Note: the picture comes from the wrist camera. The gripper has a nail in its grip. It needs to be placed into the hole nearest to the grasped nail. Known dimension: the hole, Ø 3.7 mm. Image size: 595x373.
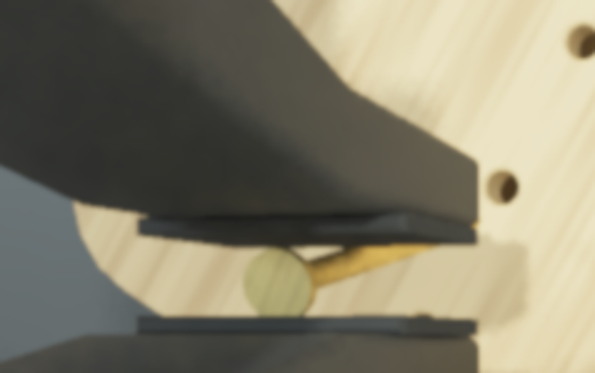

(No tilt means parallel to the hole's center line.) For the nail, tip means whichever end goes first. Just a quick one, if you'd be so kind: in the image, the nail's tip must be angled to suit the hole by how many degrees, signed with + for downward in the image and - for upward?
+11°
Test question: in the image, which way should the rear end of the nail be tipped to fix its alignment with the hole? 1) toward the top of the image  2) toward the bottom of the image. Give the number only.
1
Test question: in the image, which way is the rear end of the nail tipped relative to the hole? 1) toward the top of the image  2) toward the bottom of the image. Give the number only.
2
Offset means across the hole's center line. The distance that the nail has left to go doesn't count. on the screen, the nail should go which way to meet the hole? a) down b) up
b
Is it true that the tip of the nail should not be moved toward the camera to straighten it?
No
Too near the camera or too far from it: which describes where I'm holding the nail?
Too near the camera.
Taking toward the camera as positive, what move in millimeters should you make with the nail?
-1.3 mm
